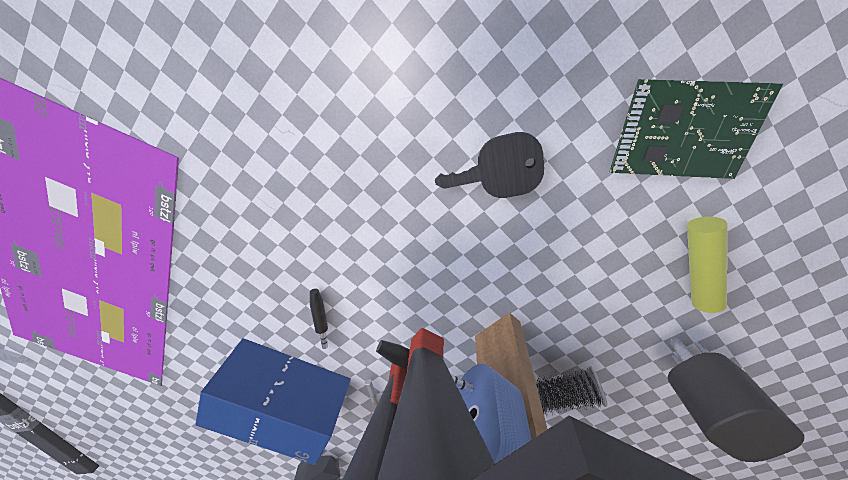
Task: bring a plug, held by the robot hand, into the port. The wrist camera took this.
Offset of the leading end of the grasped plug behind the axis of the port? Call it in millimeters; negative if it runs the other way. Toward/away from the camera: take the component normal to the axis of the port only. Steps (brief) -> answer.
Tip at (471, 389), port at (473, 413)
Gap along the axis ≈ 0.4 mm
Pushed straight in, it lands at (472, 389)
Its miss has a component of 11.9 px away from the viewer
Scale that way ≈ 1.78 px/mm
Offset = 11.9 / 1.78 = 6.7 mm
So: 6.7
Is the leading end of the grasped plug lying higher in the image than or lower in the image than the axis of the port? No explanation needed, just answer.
Higher
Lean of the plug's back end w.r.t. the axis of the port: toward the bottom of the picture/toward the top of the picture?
Down
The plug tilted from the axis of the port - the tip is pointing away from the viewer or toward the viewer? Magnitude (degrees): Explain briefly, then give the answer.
If it were straight, the plug would be seen about 53° from end-on
It's seen about 60° from end-on
Its back end leans 60 - 53 = 7° away from the viewer, so its tip points toward the viewer
So: Toward, 7°
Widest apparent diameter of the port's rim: 12 px
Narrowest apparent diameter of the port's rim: 8 px
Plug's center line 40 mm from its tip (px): (380, 346)
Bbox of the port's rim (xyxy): [468, 407, 477, 419]
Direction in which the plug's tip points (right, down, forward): [0.85, 0.48, 0.21]
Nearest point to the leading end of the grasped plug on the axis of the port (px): (472, 413)
